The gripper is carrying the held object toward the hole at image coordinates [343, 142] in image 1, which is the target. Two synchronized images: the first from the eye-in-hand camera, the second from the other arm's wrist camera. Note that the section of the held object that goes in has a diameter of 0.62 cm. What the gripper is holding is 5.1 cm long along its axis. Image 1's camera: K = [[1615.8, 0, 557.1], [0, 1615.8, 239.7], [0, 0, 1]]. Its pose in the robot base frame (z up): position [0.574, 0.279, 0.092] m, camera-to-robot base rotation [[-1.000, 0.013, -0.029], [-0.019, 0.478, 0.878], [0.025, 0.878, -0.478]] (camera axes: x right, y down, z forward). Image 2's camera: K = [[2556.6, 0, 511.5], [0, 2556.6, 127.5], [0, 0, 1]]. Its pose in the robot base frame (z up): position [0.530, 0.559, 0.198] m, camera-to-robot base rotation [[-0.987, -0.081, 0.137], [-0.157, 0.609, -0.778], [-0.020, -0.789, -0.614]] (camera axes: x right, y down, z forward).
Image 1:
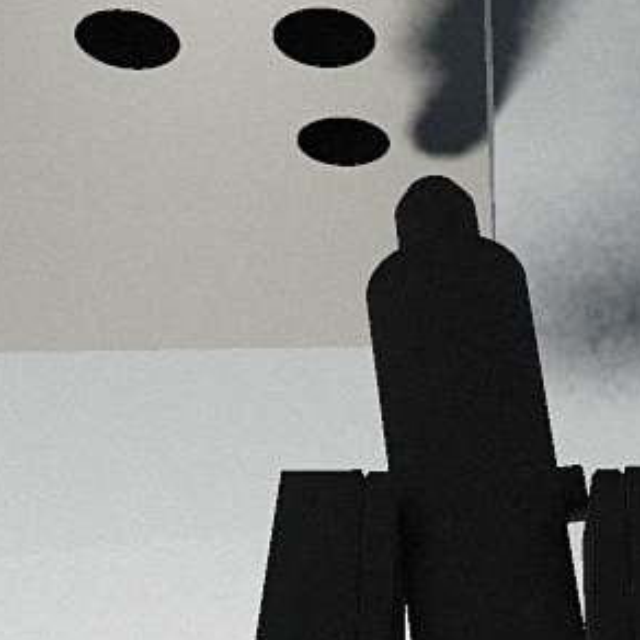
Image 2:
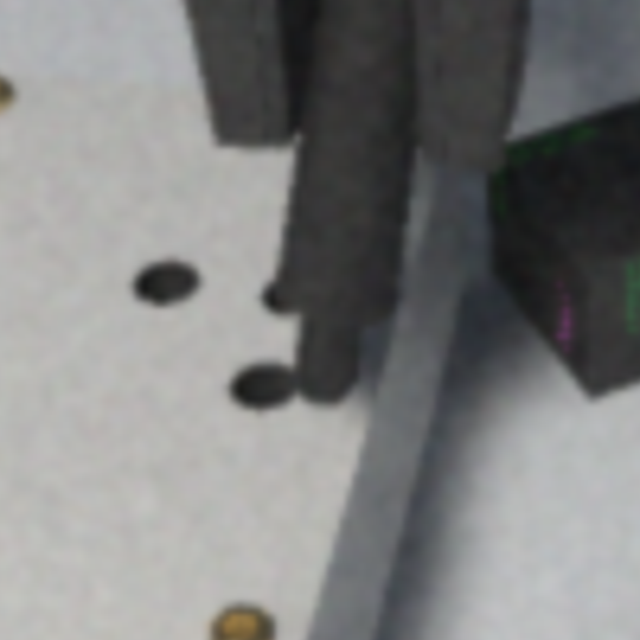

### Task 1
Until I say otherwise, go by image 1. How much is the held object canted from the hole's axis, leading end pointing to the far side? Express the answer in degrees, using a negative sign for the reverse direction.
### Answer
18
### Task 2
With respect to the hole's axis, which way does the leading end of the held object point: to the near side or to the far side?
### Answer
far side
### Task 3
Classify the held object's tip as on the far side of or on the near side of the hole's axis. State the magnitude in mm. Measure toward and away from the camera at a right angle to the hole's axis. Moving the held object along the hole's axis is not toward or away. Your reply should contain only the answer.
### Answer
2.9 mm to the far side
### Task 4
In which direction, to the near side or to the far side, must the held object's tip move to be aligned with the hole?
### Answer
near side
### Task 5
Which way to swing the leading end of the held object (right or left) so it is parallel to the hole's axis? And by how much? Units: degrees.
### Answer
6 deg right
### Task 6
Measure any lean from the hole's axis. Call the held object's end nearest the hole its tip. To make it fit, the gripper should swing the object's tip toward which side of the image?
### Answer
Right
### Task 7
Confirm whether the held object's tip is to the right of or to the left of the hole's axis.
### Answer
right
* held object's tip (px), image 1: (432, 195)
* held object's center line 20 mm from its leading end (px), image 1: (461, 390)
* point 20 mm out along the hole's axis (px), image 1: (332, 383)
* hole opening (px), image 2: (264, 385)
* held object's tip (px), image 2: (321, 396)
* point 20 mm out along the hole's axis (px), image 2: (247, 228)
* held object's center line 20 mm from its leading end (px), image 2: (348, 206)
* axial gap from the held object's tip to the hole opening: 2.8 mm
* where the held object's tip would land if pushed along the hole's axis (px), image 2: (323, 417)
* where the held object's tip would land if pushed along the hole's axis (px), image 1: (433, 164)
